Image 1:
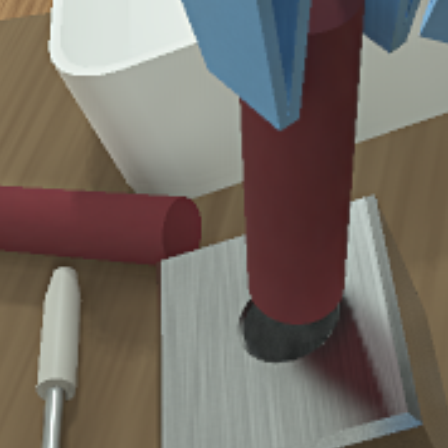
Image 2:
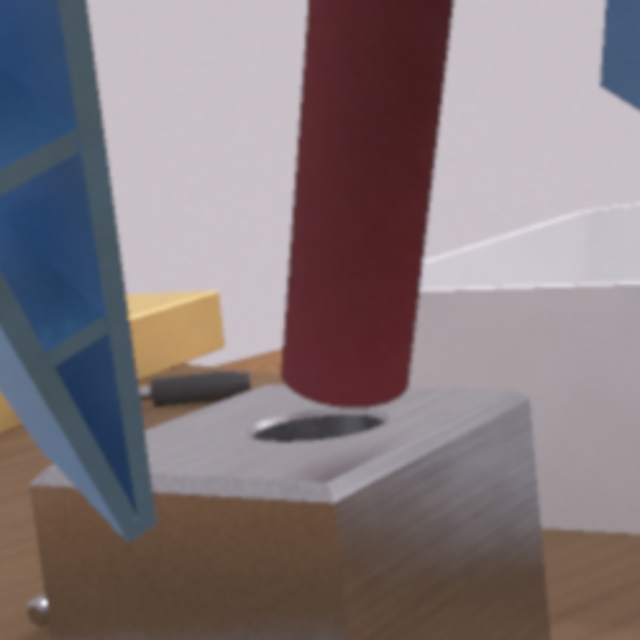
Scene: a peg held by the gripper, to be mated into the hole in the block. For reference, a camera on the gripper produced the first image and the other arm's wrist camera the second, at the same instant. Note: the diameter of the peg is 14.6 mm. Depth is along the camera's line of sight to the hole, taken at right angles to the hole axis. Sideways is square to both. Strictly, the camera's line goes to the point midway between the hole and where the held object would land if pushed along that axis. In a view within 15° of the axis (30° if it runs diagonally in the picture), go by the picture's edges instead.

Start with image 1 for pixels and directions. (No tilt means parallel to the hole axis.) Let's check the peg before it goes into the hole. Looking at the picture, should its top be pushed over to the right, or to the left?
Left
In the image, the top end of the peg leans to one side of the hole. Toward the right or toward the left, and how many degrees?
Toward the right, 15°
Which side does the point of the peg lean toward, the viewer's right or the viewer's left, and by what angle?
The viewer's left, 15°
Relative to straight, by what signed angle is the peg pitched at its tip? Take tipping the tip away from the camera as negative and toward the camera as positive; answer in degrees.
-15°
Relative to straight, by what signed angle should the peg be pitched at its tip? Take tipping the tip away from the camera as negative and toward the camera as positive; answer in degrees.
+15°
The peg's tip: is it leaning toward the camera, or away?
away
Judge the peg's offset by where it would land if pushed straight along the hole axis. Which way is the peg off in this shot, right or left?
It's off to the right.
